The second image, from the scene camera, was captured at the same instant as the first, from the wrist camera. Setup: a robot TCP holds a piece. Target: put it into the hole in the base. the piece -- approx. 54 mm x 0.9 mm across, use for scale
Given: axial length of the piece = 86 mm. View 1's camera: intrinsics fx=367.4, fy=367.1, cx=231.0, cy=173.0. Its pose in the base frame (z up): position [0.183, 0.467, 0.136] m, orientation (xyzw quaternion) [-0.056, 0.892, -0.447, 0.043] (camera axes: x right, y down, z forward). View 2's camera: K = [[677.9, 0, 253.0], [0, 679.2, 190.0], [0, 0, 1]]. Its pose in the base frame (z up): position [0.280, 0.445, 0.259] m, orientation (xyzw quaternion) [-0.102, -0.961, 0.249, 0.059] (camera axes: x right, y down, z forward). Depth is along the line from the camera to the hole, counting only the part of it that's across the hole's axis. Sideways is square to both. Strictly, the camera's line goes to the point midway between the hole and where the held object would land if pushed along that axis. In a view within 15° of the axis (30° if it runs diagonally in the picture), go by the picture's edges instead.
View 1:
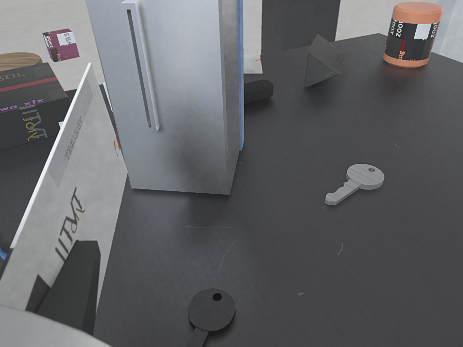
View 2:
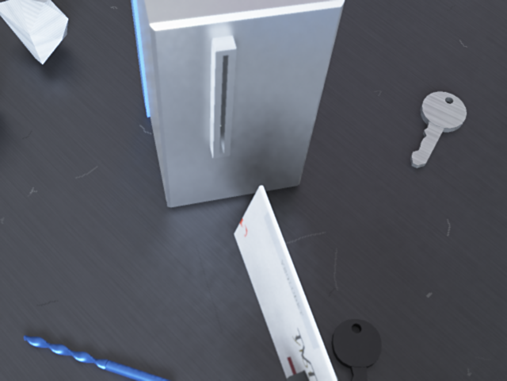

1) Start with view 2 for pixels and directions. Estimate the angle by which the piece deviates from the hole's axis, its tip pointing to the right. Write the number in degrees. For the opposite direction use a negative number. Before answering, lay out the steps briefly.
Tip at (246, 212)
50 mm back along its center line: (303, 365)
If it were straight, that would be at (285, 366)
The difference has a component of 18.1 px to the right
At about 3.44 px/mm, that's 18.1 / 3.44 = 5.3 mm
Its rear end leans asin(5.3 / 50) = 6° that way, so its tip points to the left
So: -6
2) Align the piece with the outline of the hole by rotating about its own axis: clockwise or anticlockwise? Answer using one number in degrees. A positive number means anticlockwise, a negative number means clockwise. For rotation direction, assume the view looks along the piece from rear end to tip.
+2
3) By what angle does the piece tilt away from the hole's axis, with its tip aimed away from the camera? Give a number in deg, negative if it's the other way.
-14
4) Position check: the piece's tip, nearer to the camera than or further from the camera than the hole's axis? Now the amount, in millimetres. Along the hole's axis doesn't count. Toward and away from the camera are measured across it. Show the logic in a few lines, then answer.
View 2: tip at (246, 212), hole at (223, 109)
View 1: tip at (111, 124), hole at (140, 74)
Let g be the gap along the axis, d the offset away from view 2's camera, and s the offset to the right in view 2
s ≈ -0.9 mm
In view 2 it looks 32.9 mm out along the axis: 0.82 g + 0.57 d = 32.9
In view 1 it looks 4.1 mm across the axis (right is positive): 0.83 d + 0.56 s = 4.1
Solving: g = 36.3 mm, d = 5.5 mm
So: 5.5 mm further
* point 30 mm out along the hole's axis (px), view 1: (114, 103)
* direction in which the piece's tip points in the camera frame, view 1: [-0.02, -0.76, 0.65]
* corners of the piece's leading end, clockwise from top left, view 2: (258, 187), (261, 186), (236, 231), (234, 232)
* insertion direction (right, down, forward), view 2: [-0.23, -0.86, 0.47]
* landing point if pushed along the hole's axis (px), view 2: (223, 119)
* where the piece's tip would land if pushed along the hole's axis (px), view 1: (142, 86)
